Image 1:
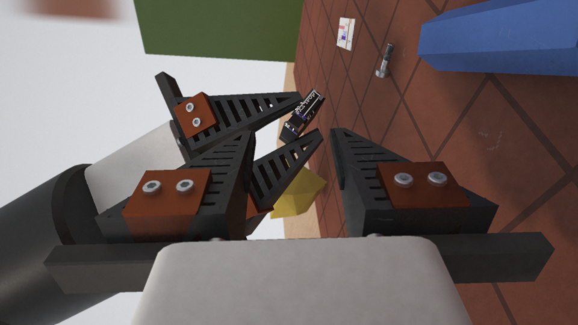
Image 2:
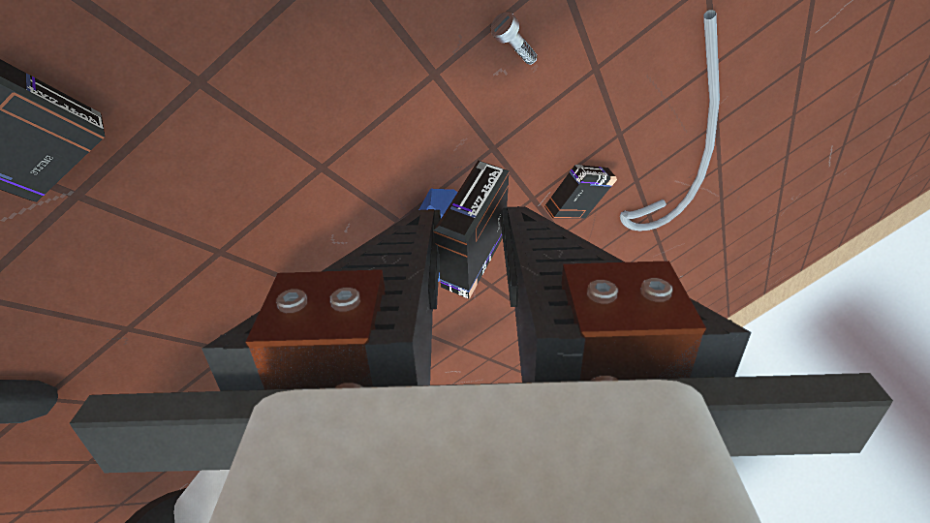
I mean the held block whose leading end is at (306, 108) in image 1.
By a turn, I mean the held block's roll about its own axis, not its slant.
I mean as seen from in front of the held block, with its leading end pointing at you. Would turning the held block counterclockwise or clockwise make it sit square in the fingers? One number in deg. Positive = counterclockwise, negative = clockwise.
-27
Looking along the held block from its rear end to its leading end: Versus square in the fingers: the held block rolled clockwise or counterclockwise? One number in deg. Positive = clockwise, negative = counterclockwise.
+27
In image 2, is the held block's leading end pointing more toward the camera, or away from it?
Away
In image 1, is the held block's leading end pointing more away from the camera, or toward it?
Toward
